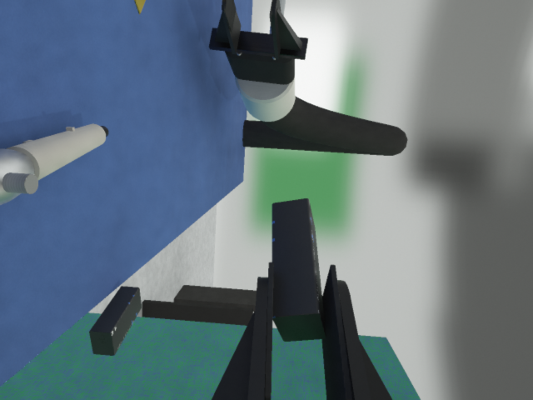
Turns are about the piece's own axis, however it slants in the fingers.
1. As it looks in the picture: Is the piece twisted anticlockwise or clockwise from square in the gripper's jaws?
Anticlockwise

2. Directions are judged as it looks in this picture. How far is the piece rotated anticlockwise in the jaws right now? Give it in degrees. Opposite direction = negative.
14
